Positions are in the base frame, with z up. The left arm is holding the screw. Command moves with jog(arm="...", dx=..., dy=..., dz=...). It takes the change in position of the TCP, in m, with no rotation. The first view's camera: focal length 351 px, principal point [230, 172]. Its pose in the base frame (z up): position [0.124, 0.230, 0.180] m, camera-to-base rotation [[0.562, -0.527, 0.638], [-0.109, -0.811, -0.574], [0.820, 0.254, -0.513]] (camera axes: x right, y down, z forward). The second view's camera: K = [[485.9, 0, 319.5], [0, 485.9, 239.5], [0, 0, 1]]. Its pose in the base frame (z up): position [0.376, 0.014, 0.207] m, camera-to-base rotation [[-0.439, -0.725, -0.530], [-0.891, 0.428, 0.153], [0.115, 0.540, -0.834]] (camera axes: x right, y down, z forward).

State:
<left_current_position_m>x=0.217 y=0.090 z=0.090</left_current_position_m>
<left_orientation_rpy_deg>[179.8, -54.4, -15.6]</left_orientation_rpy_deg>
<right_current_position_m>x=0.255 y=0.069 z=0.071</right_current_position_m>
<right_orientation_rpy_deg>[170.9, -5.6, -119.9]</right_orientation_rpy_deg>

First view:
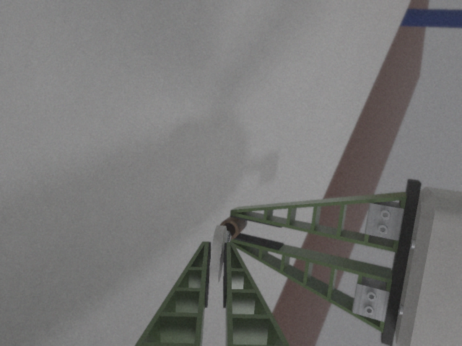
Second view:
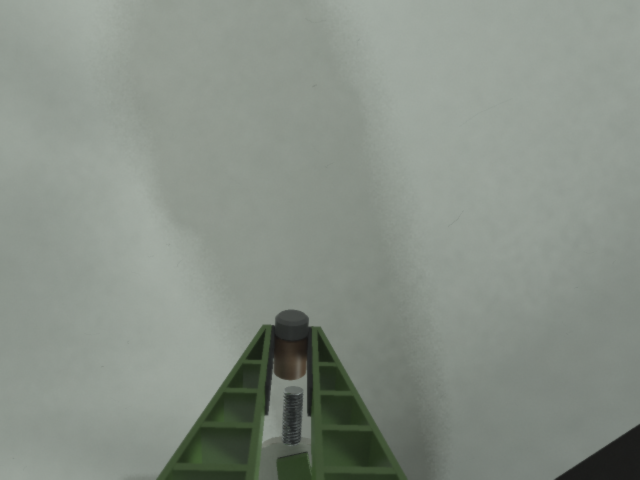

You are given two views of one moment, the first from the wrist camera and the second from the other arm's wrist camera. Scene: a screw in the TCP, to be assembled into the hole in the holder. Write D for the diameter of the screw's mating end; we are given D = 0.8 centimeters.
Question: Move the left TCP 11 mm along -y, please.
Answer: jog(arm="left", dx=0.000, dy=-0.011, dz=0.000)
